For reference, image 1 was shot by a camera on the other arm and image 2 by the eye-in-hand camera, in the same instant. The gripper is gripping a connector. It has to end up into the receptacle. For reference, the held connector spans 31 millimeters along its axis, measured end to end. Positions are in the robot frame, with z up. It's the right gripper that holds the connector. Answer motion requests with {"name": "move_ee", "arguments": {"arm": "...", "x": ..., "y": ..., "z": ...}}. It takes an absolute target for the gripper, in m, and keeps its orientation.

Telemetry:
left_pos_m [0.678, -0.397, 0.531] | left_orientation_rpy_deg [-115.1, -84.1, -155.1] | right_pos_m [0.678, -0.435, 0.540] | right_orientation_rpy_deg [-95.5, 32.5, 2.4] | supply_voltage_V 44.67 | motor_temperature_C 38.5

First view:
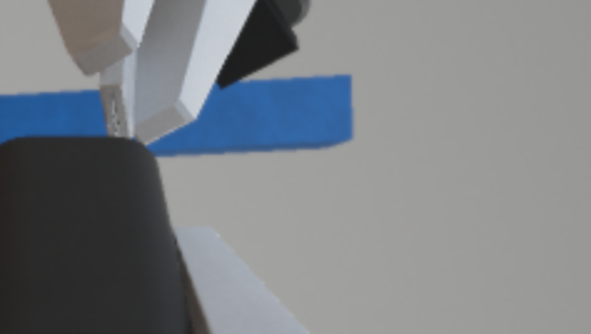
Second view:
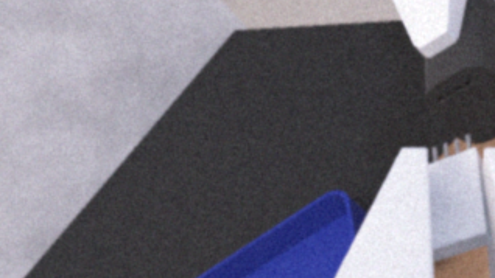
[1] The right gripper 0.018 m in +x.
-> {"name": "move_ee", "arguments": {"arm": "right", "x": 0.696, "y": -0.435, "z": 0.540}}
